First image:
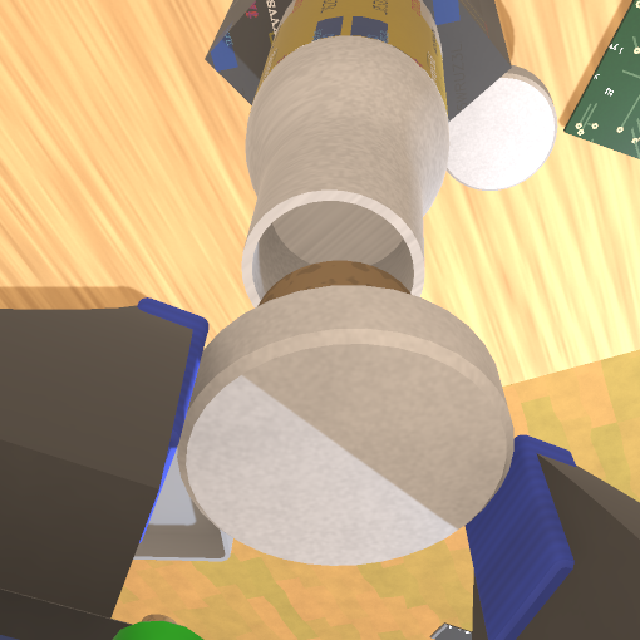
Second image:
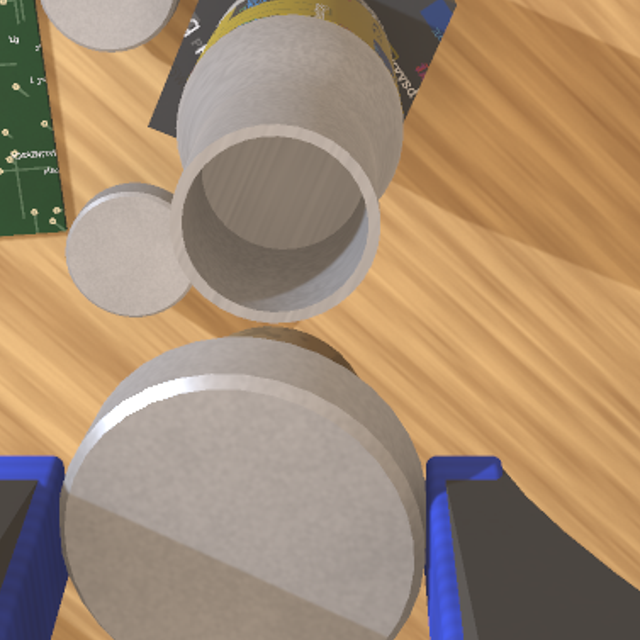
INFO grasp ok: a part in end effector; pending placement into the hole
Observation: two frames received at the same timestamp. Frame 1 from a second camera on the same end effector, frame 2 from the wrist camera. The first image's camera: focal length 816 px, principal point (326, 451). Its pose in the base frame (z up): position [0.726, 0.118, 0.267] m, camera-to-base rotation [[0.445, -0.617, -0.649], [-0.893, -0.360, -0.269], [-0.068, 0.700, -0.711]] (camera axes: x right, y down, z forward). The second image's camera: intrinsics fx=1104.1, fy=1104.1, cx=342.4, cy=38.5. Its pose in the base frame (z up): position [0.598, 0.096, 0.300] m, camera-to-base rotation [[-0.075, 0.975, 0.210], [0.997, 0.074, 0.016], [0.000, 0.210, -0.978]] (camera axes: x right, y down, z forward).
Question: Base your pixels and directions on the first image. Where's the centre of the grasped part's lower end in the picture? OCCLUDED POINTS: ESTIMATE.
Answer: (336, 333)

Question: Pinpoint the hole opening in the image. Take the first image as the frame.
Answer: (332, 275)

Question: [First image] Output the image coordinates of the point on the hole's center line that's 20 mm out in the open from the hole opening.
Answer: (324, 351)

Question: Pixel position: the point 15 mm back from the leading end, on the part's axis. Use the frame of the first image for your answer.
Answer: (342, 414)

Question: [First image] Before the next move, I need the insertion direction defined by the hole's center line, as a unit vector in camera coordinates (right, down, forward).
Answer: [0.07, -0.70, 0.71]

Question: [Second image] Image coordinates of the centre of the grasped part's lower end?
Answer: (276, 410)

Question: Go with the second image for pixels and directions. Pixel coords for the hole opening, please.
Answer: (275, 225)

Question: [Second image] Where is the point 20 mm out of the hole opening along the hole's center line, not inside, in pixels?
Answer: (265, 286)

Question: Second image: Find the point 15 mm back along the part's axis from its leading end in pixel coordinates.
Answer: (253, 491)

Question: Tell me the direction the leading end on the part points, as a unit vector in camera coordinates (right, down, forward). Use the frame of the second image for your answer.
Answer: [0.10, -0.23, 0.97]

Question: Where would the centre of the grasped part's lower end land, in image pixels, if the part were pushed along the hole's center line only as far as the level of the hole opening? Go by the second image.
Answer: (288, 296)

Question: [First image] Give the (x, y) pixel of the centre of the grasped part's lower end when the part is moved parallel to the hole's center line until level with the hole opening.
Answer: (348, 216)

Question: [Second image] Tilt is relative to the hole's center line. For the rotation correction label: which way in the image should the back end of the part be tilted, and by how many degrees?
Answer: Right, 6°

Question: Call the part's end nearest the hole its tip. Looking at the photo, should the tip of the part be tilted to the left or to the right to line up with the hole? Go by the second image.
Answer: To the left.

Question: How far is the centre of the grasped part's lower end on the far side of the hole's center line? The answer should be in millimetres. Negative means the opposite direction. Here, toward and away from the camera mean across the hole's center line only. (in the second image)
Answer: 10.5

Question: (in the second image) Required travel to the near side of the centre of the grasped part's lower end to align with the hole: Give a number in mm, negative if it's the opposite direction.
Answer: 10.5

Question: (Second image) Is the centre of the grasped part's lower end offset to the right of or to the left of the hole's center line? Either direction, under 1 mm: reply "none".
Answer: Right

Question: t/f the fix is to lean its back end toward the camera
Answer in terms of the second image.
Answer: true

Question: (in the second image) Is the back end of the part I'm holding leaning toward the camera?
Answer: No.

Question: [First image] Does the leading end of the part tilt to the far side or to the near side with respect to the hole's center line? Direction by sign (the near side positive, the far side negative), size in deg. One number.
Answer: 1
